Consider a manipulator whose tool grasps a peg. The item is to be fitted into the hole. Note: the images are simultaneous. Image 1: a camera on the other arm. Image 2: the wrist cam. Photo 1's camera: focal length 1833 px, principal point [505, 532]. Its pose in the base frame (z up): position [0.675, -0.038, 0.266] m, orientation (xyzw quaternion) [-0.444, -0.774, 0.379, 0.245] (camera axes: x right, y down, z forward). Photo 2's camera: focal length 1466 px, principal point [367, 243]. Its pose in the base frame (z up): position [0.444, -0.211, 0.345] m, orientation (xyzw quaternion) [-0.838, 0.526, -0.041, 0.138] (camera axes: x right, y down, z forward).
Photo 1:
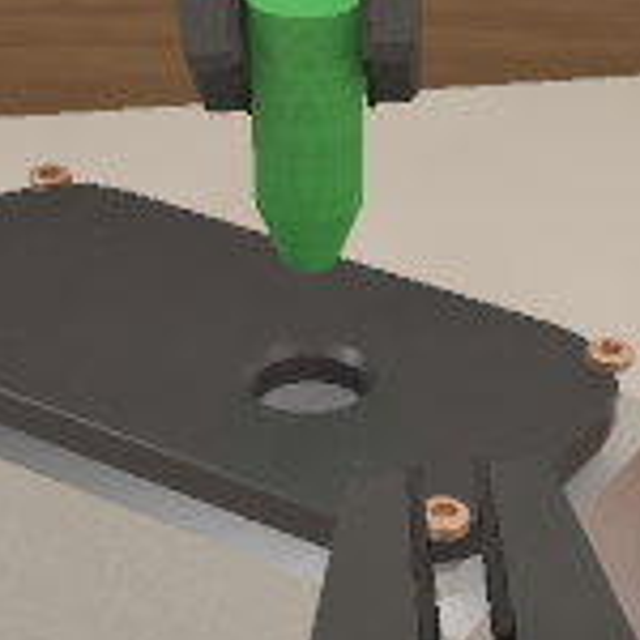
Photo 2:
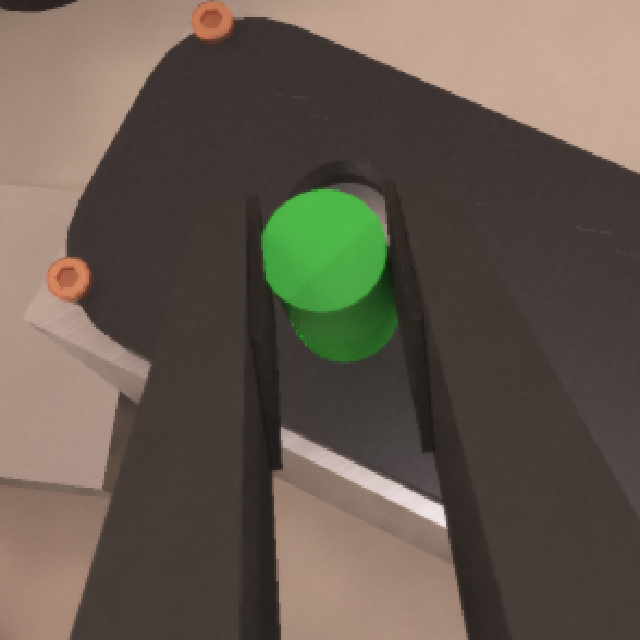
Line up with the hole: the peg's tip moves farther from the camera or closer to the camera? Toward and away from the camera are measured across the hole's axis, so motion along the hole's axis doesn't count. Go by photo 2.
Farther
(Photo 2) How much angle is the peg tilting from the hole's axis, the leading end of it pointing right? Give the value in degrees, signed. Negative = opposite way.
0
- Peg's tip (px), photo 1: [310, 259]
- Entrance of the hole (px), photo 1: [309, 375]
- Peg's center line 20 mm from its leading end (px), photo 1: [307, 131]
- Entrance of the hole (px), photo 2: [343, 219]
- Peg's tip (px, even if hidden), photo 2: [351, 322]
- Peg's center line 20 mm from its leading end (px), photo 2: [338, 289]
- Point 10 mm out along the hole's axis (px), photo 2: [336, 199]
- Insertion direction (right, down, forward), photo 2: [0.08, 0.27, 0.96]
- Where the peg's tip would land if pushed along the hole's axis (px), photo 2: [356, 335]
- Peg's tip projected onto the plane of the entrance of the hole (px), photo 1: [311, 310]
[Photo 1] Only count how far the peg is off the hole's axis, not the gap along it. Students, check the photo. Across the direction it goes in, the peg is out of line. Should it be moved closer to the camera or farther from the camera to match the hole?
Closer
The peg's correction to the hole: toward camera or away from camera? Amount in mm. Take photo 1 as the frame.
Toward camera, 18 mm.
